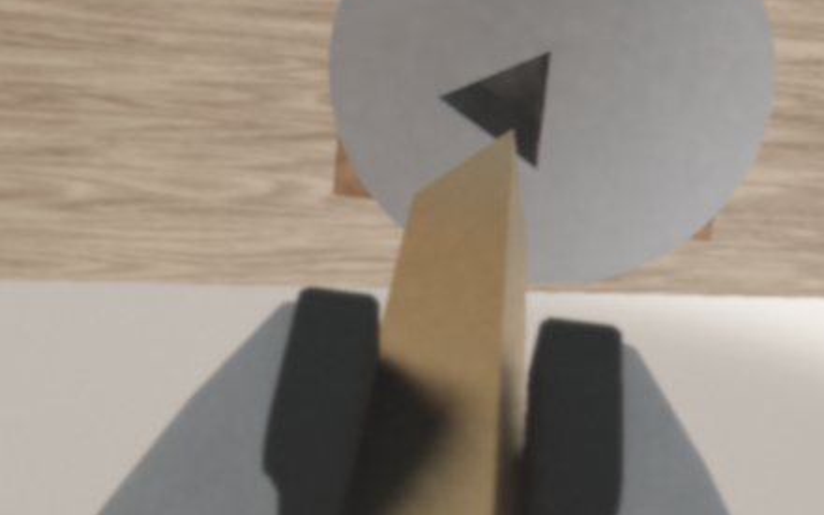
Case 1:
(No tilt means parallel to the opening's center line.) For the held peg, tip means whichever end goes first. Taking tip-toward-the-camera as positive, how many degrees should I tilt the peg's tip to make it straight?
-6 degrees

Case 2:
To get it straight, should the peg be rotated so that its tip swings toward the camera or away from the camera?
Away from the camera

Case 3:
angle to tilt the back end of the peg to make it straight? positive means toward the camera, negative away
+6°

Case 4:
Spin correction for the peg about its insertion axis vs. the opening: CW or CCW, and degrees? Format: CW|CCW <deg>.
CW 13

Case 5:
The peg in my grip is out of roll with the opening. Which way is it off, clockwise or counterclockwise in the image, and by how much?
Counterclockwise, by 13°.

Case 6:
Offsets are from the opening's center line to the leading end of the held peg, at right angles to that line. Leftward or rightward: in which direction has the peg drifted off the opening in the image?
Leftward

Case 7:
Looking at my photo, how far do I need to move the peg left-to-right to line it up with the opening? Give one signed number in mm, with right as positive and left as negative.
+2.2 mm

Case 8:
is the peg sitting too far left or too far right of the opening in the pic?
too far left

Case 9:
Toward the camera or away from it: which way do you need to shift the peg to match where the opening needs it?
Toward
